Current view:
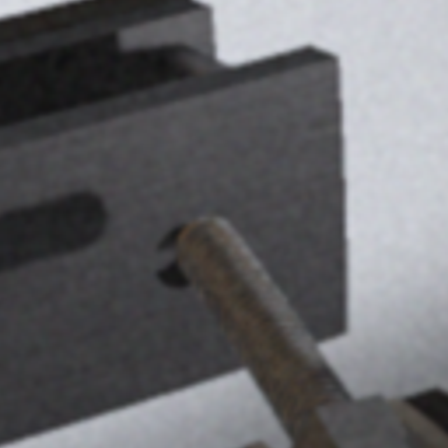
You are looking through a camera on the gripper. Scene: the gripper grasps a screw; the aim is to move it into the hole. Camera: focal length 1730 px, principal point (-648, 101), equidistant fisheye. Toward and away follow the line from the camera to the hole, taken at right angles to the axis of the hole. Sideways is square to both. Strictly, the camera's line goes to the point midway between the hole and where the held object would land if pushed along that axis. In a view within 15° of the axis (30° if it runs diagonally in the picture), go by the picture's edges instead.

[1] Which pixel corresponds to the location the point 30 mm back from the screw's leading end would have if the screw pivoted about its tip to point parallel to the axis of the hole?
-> (393, 367)
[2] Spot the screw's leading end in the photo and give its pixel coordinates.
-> (204, 243)
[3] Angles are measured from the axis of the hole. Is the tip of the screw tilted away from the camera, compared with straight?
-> Yes
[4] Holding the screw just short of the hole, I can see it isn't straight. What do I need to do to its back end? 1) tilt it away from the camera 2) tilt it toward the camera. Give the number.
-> 1
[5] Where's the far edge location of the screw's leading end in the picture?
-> (226, 259)
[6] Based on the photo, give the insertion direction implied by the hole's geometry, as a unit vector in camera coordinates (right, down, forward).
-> [-0.06, -0.24, 0.97]
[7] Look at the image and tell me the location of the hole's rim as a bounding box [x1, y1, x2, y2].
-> [153, 224, 211, 289]
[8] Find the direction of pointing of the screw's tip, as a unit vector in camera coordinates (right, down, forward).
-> [0.14, -0.35, 0.93]
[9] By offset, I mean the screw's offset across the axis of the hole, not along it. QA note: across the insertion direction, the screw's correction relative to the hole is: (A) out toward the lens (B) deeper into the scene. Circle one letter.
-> B
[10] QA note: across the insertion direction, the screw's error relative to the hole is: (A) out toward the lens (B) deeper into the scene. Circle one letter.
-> A
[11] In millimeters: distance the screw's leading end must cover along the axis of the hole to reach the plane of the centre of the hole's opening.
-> 10.7 mm
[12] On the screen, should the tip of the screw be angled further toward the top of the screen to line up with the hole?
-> No
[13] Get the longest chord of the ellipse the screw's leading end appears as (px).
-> 63 px
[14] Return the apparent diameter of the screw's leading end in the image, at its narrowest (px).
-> 53 px
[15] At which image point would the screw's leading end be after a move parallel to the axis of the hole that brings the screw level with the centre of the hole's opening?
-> (149, 208)
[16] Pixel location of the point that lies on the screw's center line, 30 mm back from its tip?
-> (318, 414)
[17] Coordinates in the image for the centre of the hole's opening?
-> (182, 256)
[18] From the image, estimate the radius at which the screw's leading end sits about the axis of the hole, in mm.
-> 6.8 mm
